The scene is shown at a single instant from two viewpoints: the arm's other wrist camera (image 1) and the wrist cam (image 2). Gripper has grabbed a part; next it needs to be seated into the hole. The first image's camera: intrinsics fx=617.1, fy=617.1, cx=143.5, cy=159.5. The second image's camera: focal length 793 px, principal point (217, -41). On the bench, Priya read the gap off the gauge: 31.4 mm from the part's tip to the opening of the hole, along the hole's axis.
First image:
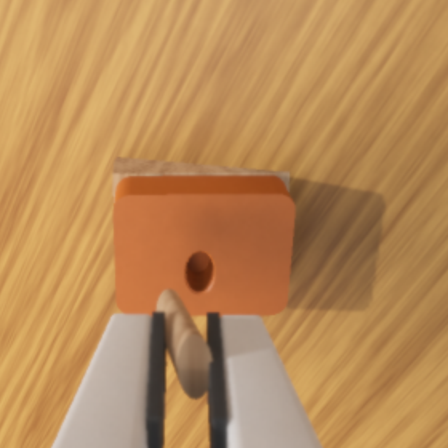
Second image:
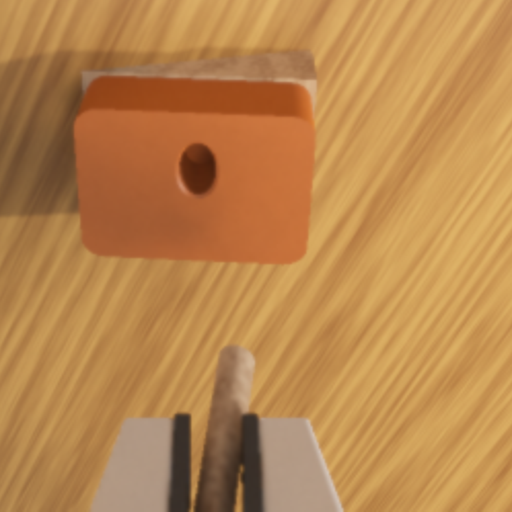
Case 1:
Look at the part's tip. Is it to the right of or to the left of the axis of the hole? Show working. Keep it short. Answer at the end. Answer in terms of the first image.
Leading end at (170, 314), hole at (200, 273)
Gap along the axis ≈ 31.4 mm
Pushed straight in, it lands at (167, 236)
Its miss has a component of 29.7 px left
Scale that way ≈ 4.04 px/mm
Offset = 29.7 / 4.04 = 7.4 mm
Answer: left

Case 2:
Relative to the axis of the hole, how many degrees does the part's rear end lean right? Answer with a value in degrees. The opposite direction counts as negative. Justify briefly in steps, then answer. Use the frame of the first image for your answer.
Leading end at (170, 314)
20 mm back along its center line: (188, 352)
If it were straight, that would be at (173, 387)
The difference has a component of 18.1 px right
At about 6.01 px/mm, that's 18.1 / 6.01 = 3.0 mm
Its rear end leans asin(3.0 / 20) = 9° that way, so its leading end points left
Answer: 9

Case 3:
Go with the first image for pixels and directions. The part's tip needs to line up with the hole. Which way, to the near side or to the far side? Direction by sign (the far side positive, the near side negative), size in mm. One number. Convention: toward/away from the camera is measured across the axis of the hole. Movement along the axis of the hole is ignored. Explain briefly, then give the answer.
The first image: leading end at (170, 314), hole at (200, 273)
The second image: leading end at (236, 359), hole at (197, 171)
Let g be the gap along the axis, d the offset away from the first image's camera, and s the offset to the right in the first image
s ≈ -7.3 mm
In the first image it looks 7.3 mm out along the axis: 0.54 g + 0.84 d + 0.04 s = 7.3
In the second image it looks 27.2 mm out along the axis: 0.63 g - 0.77 d + 0.13 s = 27.2
Solving: g = 31.2 mm, d = -11.0 mm
Answer: 11.0

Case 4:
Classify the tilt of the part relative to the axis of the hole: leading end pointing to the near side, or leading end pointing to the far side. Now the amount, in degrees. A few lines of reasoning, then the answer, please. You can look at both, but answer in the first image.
Leading end at (170, 314)
20 mm back along its center line: (188, 352)
If it were straight, that would be at (173, 387)
The difference has a component of 28.6 px to the near side
At about 4.82 px/mm, that's 28.6 / 4.82 = 5.9 mm
Its rear end leans asin(5.9 / 20) = 17° that way, so its leading end points to the far side
Answer: far side, 17 degrees
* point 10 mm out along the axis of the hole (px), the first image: (202, 296)
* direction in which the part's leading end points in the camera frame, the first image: [-0.11, -0.07, 0.99]
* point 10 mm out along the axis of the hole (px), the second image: (193, 208)
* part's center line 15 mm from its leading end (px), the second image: (220, 469)
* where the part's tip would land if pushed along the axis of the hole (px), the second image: (240, 217)

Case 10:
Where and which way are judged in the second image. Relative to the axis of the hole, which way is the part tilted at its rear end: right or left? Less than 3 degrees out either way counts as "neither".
left

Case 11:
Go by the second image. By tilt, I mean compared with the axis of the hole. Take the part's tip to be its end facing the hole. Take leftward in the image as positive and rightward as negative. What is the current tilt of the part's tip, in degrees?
-7°

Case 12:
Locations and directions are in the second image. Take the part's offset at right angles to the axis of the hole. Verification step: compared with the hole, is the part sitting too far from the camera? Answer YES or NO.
YES
